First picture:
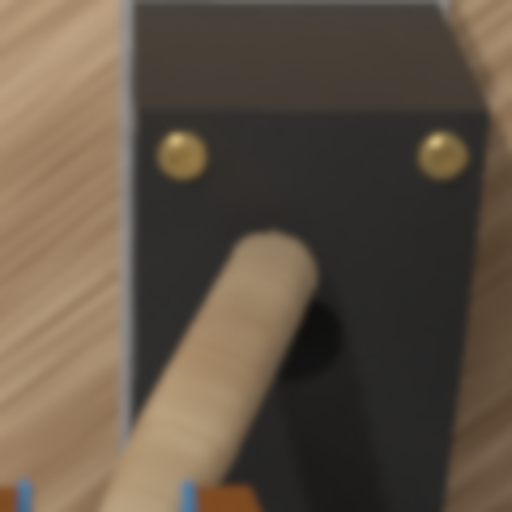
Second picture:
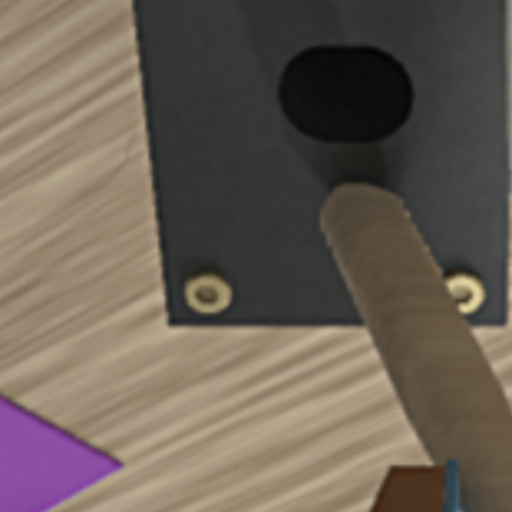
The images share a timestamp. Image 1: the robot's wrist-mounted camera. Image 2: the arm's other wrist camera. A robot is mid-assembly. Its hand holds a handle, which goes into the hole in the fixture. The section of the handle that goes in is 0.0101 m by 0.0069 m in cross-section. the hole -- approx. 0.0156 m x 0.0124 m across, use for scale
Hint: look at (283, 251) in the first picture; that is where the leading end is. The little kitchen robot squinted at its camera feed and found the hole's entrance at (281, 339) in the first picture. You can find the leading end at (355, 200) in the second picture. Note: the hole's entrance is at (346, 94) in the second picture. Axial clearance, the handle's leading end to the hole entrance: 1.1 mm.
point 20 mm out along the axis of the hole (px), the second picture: (327, 175)
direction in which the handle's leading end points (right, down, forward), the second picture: [-0.32, -0.45, 0.84]
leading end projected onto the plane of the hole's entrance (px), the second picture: (356, 195)
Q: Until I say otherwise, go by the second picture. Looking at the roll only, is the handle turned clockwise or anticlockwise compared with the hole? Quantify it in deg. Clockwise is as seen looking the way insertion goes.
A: clockwise, 15 degrees
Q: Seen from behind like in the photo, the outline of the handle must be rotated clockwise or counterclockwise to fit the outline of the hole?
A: counterclockwise
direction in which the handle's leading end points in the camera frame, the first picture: [0.32, -0.41, 0.85]
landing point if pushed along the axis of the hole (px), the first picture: (282, 247)
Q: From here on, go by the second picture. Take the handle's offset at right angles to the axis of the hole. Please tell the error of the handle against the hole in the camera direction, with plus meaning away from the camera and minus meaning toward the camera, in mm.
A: +12.5 mm
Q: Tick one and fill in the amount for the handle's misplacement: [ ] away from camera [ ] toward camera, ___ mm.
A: Away from camera, 12.5 mm
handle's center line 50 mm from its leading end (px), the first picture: (161, 485)
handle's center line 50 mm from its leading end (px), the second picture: (478, 450)
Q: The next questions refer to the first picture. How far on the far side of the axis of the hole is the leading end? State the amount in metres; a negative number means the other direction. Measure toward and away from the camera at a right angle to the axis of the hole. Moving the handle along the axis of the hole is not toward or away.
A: -0.0129
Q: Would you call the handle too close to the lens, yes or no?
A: Yes
